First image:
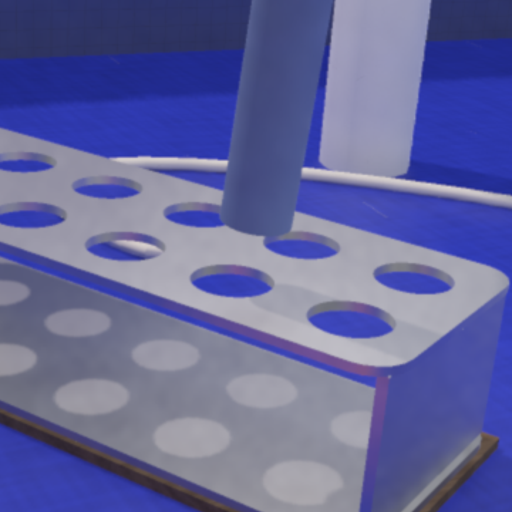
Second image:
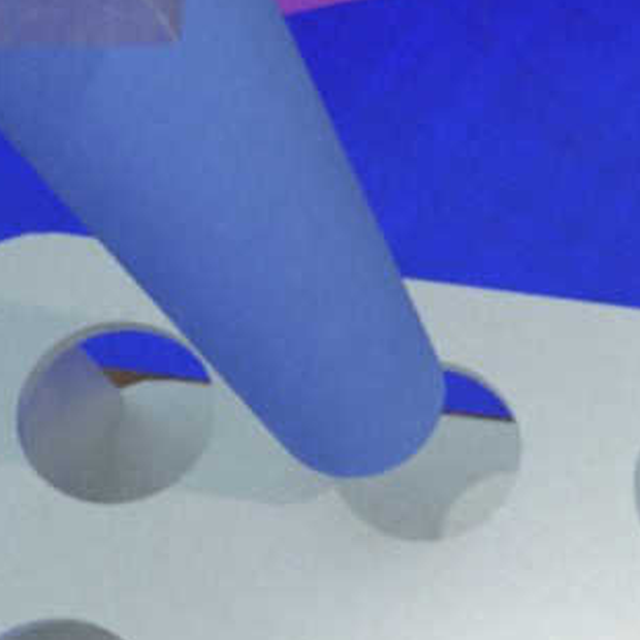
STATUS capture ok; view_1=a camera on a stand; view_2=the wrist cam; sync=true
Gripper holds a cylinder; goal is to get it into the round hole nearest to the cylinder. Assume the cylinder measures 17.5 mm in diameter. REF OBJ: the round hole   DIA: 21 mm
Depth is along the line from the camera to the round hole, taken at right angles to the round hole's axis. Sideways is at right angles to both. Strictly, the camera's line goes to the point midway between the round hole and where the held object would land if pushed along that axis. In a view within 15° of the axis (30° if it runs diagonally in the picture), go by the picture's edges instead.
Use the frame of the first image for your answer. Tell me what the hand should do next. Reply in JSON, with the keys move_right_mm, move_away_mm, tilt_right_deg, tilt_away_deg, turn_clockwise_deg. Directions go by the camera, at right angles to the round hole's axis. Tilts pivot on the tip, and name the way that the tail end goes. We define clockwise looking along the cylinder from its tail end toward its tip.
{"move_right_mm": -4.6, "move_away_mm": 2.6, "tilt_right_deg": -4, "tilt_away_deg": 2, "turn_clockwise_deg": 0}
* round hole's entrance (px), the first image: (232, 280)
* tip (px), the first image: (255, 221)
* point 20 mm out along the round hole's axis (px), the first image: (237, 203)
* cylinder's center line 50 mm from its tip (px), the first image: (290, 13)
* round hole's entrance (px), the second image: (425, 449)
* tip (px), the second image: (356, 392)
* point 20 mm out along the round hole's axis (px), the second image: (407, 386)
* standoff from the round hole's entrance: 16.8 mm
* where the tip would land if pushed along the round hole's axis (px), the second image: (376, 445)
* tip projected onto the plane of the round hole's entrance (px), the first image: (250, 286)
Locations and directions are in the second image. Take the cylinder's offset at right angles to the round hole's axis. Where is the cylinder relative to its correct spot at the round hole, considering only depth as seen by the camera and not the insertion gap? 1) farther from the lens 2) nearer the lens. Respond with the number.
1
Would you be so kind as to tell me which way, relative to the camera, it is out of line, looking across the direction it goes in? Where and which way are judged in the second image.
Away from the camera
